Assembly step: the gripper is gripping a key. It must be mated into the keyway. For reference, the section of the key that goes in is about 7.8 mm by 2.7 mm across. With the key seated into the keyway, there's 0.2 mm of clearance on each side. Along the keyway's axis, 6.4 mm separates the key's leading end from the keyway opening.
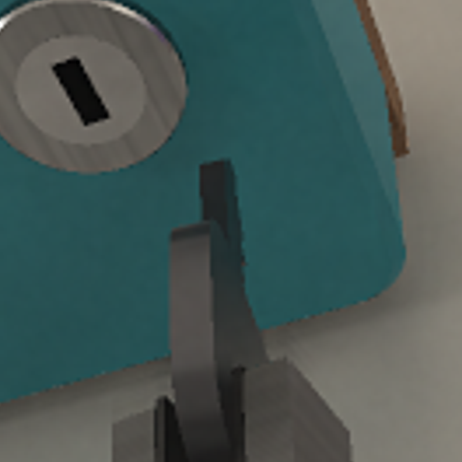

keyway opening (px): (81, 91)
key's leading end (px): (220, 171)
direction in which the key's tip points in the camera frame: [-0.06, -0.79, 0.61]
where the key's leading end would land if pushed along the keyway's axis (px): (220, 134)
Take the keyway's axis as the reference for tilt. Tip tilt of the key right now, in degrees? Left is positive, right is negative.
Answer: +1.7°
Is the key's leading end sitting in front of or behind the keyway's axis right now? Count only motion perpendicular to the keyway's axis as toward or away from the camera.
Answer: behind
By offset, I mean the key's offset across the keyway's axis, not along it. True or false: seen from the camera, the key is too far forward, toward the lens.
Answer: False
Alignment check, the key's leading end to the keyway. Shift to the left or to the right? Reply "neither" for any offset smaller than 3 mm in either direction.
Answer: left
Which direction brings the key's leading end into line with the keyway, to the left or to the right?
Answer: left
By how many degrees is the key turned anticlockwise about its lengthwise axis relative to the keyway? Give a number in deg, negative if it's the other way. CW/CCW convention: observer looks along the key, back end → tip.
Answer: -6.1
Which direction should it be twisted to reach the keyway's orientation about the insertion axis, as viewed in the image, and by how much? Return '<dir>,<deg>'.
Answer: counterclockwise,6.1
